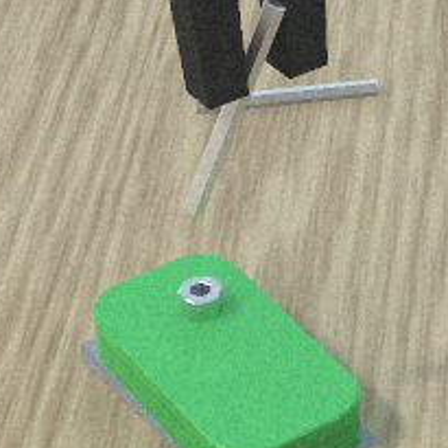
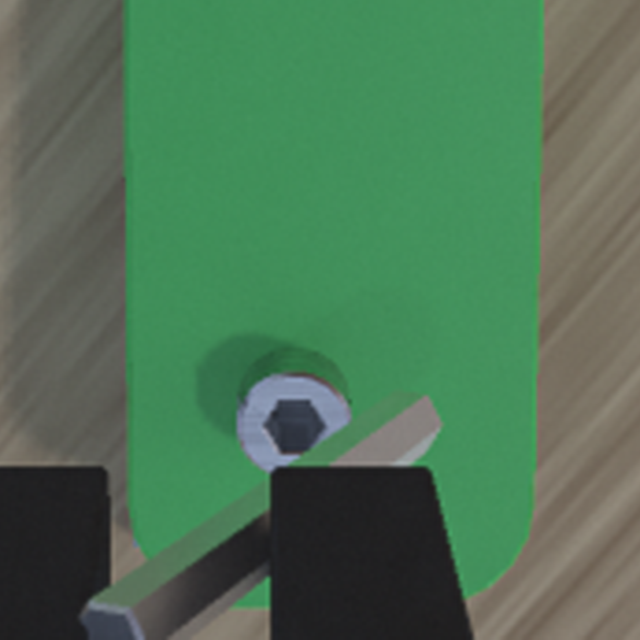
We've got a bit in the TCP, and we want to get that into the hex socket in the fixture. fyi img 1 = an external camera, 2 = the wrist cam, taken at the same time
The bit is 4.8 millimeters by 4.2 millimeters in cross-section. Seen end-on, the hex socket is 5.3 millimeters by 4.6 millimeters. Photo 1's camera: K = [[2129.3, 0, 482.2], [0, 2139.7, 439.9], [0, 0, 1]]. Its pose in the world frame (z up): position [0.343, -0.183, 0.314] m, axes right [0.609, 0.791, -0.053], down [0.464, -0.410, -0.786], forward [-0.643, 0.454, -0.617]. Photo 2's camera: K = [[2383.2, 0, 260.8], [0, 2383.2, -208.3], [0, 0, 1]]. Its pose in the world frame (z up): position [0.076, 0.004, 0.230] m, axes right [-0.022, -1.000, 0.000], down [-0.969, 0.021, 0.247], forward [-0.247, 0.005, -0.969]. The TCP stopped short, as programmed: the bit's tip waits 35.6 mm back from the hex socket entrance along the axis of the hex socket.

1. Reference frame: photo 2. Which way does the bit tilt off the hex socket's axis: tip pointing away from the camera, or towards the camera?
away
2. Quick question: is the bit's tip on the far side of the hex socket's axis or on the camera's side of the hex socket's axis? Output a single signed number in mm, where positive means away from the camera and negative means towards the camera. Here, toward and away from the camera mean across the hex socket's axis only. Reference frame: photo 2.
-15.5
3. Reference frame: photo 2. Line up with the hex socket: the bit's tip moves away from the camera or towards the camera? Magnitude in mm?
away, 15.5 mm
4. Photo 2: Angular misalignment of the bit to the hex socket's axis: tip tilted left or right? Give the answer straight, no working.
right
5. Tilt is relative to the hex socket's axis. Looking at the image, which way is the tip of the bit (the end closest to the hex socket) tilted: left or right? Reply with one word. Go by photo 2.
right
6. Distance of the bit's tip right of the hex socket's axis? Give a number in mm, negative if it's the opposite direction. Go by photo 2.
9.3
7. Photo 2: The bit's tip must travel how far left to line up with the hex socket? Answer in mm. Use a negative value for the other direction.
9.3
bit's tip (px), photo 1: (193, 209)
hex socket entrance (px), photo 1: (200, 288)
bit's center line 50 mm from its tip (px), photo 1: (271, 11)
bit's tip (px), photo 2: (411, 420)
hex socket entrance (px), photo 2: (294, 428)
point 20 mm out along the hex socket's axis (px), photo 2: (298, 532)
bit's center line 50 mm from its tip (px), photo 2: (123, 632)
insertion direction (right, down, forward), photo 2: [0.00, -0.15, 0.99]
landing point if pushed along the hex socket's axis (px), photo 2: (386, 251)
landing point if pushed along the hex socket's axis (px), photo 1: (207, 338)
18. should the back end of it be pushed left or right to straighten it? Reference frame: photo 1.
left
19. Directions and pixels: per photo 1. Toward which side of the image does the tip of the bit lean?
Left
